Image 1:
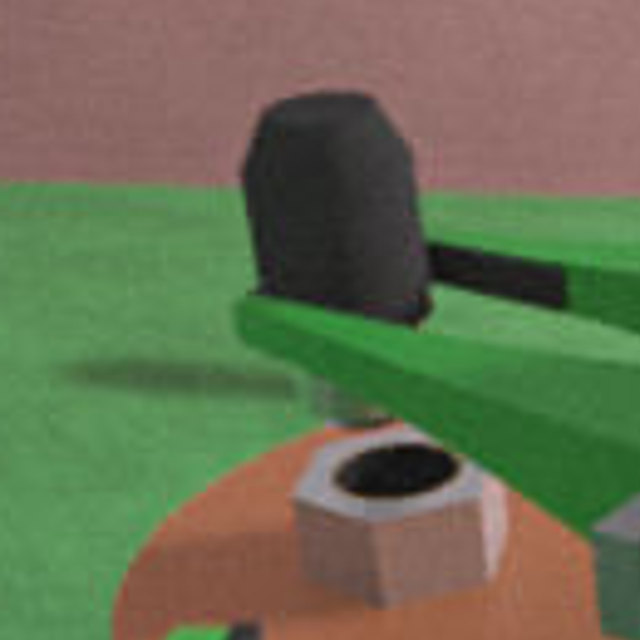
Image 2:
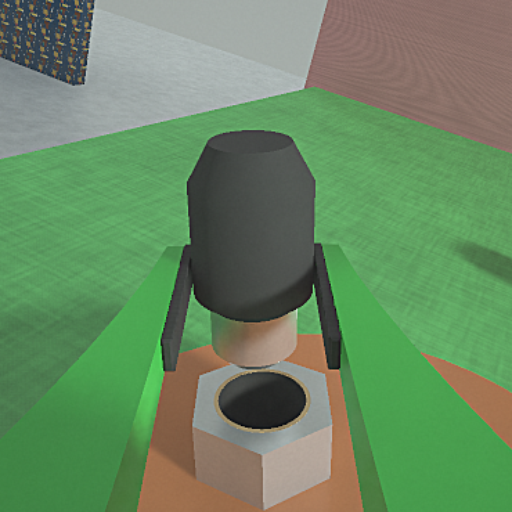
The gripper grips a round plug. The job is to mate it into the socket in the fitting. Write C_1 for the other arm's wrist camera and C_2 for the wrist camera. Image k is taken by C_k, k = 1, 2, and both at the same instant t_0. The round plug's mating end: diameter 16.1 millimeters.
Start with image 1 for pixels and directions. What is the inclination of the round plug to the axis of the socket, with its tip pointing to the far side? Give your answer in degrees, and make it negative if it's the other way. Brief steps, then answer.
Tip at x=364, y=413
30 mm back along its center line: x=331, y=195
If it were straight, that would be at x=333, y=196
The difference has a component of 0.9 px to the far side
At about 2.58 px/mm, that's 0.9 / 2.58 = 0.3 mm
Its tail end leans asin(0.3 / 30) = 1° that way, so its tip points to the near side
So: -1

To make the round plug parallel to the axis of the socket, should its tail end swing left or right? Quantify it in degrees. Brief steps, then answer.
Tip at x=364, y=413
30 mm back along its center line: x=331, y=195
If it were straight, that would be at x=333, y=196
The difference has a component of 1.7 px left
At about 8.03 px/mm, that's 1.7 / 8.03 = 0.2 mm
Its tail end leans asin(0.2 / 30) = 0° that way
So: 0 degrees

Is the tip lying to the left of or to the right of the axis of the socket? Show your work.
Tip at x=364, y=413, socket at x=397, y=471
Gap along the axis ≈ 8.3 mm
Pushed straight in, it lands at x=372, y=468
Its miss has a component of 24.8 px left
Scale that way ≈ 7.46 px/mm
Offset = 24.8 / 7.46 = 3.3 mm
So: Left

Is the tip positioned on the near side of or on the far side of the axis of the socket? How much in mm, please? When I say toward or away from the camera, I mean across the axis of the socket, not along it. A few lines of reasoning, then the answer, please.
Image 1: tip at x=364, y=413, socket at x=397, y=471
Image 2: tip at x=254, y=352, socket at x=262, y=398
Let g be the gap along the axis, d the offset away from image 1's camera, and s the offset to the right in image 1
s ≈ -3.3 mm
In image 1 it looks 8.2 mm out along the axis: 0.9 g + 0.44 d = 8.2
In image 2 it looks -1.3 mm across the axis (right is positive): 0.69 d + 0.72 s = -1.3
Solving: g = 8.3 mm, d = 1.6 mm
So: 1.6 mm to the far side
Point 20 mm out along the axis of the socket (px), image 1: x=379, y=333
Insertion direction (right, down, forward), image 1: [0.06, 0.86, 0.51]
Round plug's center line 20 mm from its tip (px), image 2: x=252, y=257
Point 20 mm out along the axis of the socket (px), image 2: x=260, y=309
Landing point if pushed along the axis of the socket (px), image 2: x=255, y=387
